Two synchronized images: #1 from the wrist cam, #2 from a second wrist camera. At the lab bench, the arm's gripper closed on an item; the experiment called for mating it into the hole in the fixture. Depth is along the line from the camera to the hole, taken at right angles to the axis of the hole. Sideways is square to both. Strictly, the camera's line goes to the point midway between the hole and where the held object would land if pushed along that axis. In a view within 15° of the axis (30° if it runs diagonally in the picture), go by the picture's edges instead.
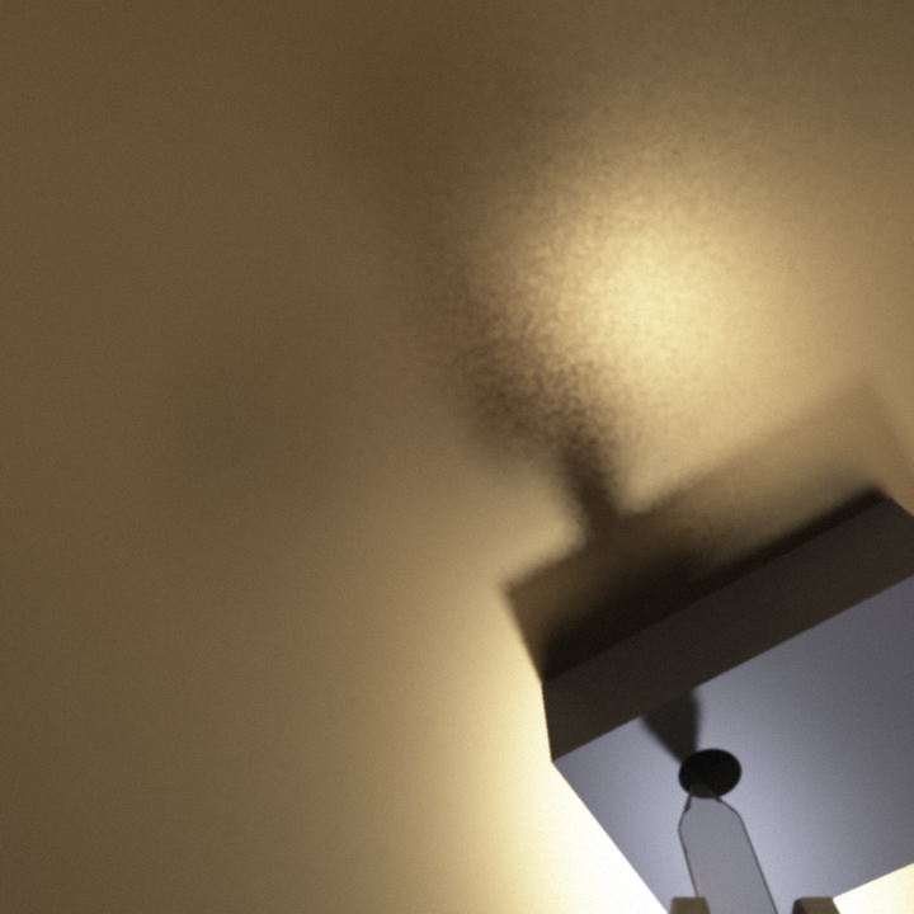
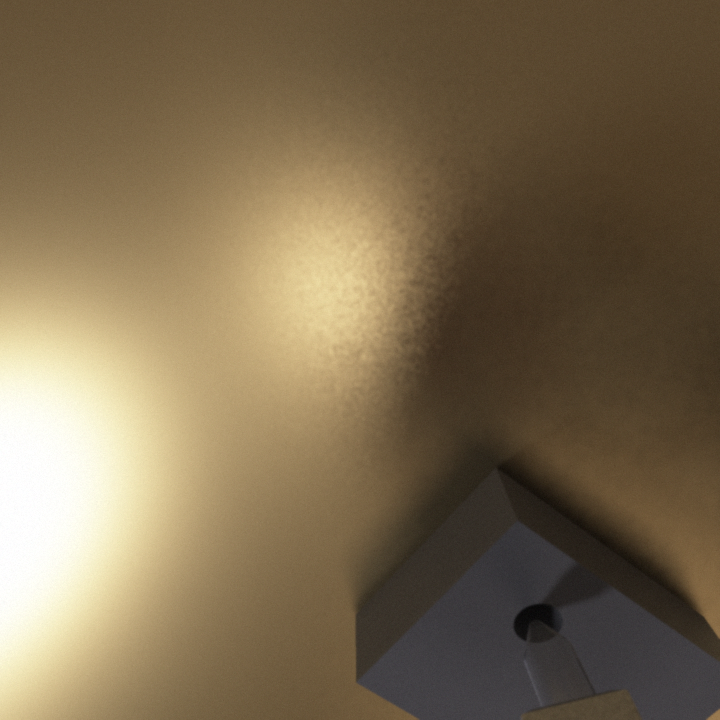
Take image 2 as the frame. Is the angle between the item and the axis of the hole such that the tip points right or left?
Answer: Left

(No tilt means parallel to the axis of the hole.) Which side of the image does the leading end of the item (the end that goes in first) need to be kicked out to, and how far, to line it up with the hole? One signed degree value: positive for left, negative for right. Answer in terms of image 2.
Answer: -3°

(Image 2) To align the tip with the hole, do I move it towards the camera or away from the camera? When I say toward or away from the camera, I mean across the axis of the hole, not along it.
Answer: Away

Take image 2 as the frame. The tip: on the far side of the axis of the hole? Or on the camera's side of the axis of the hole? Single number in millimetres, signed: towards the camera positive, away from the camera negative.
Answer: 3

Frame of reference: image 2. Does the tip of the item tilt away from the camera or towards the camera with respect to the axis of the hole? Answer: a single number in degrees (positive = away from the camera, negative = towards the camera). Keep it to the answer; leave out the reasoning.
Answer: 2

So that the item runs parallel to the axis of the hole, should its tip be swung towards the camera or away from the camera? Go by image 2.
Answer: Towards
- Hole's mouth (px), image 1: (709, 774)
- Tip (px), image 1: (697, 789)
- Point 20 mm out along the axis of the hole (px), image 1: (745, 869)
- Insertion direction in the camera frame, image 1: [0.01, -0.35, 0.94]
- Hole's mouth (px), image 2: (538, 623)
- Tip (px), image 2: (535, 624)
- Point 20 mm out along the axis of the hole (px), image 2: (565, 699)
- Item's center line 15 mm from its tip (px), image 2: (558, 677)
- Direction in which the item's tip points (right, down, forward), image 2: [-0.05, -0.30, 0.95]
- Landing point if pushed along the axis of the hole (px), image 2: (531, 615)
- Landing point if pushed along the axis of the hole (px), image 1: (693, 777)
